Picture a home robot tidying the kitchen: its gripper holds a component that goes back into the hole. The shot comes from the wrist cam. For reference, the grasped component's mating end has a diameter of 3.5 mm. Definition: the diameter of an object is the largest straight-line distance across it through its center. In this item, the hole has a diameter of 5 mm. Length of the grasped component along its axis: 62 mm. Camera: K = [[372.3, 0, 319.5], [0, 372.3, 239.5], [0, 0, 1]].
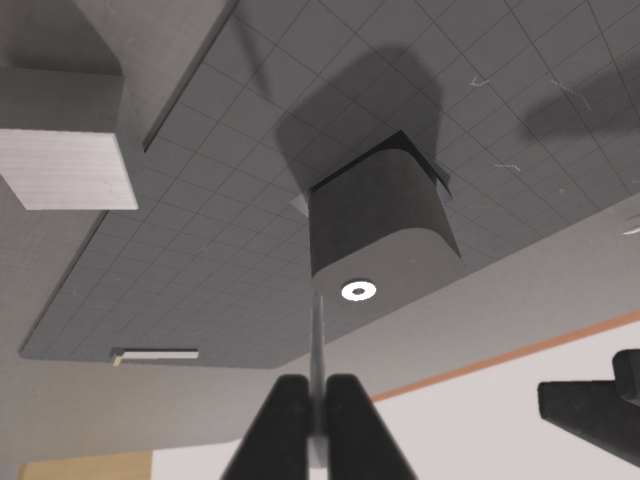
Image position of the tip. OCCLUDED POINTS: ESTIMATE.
(316, 290)
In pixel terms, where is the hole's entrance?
(358, 291)
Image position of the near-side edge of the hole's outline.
(358, 287)
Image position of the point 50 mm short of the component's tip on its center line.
(317, 402)
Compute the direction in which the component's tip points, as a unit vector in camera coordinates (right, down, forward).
[-0.01, -0.34, 0.94]
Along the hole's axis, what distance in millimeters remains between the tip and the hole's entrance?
5.9 mm
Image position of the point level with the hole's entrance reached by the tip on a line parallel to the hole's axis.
(316, 275)
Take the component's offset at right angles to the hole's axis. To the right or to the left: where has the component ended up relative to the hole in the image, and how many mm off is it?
To the left, 14.5 mm
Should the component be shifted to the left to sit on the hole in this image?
No
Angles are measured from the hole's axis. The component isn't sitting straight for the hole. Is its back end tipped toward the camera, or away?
Toward
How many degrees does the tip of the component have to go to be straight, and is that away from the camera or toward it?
31°, toward the camera
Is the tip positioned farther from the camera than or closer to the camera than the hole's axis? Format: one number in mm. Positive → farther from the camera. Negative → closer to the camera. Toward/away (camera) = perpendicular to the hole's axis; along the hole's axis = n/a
-12.9
